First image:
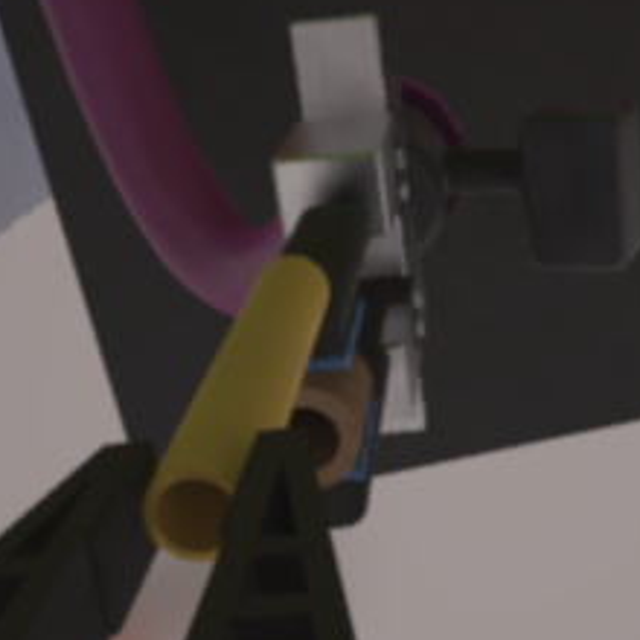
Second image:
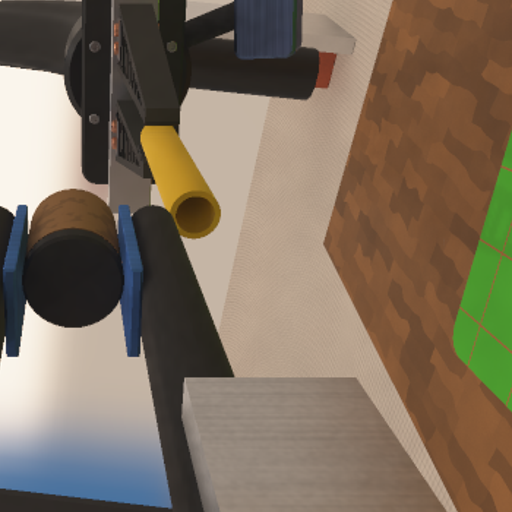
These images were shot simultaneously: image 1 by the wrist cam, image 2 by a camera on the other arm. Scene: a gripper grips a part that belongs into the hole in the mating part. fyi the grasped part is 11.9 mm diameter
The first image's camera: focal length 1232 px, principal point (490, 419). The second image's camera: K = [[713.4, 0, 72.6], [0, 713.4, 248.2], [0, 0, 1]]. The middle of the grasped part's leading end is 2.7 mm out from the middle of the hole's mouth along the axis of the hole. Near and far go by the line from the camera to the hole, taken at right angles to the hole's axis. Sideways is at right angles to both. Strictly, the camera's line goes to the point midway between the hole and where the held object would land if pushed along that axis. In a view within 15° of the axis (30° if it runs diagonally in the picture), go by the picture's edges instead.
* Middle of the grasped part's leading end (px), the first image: (292, 290)
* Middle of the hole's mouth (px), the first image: (304, 439)
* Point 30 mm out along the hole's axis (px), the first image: (280, 521)
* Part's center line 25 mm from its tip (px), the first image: (270, 343)
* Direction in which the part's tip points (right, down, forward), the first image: [-0.01, -0.41, 0.91]
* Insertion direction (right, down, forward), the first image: [-0.01, -0.41, 0.91]
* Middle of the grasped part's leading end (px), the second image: (195, 215)
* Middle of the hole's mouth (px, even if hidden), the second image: (73, 229)
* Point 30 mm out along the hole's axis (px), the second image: (73, 190)
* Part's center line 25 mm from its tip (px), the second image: (180, 183)
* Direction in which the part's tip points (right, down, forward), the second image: [0.00, 0.38, -0.93]
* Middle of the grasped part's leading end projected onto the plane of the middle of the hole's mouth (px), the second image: (197, 219)
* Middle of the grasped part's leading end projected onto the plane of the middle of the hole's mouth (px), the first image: (294, 285)
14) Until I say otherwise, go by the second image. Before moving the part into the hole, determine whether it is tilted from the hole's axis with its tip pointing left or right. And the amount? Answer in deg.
0.0°
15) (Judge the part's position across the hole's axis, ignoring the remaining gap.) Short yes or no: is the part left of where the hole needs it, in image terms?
No
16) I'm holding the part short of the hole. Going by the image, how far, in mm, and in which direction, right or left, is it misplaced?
28.1 mm, right
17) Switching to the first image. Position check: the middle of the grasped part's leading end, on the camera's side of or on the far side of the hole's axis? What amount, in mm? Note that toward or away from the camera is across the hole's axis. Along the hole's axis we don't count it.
26.5 mm to the camera's side
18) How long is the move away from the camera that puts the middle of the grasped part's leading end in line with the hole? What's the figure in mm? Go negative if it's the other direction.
26.5
